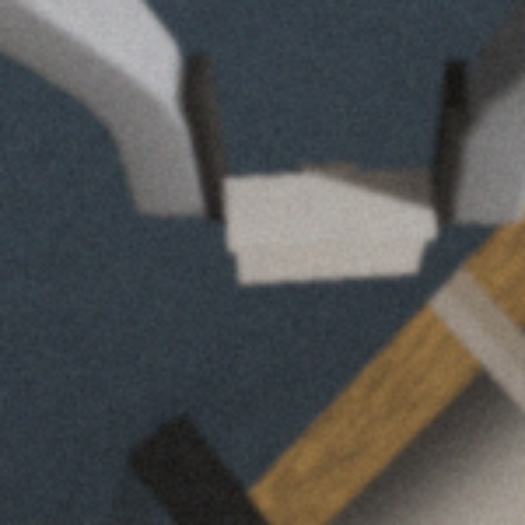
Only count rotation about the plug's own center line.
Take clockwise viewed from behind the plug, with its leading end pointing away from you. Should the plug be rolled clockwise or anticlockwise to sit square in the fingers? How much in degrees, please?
clockwise, 6°

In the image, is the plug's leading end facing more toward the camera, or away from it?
away
